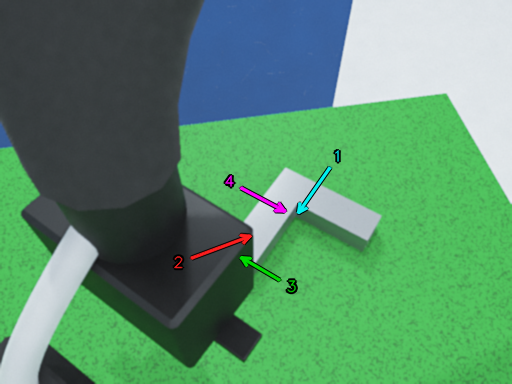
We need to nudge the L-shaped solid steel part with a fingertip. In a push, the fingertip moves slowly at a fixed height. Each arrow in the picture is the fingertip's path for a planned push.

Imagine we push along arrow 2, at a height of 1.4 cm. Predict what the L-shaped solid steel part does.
It slides, and turns counterclockwise by about 15° (seen from above).
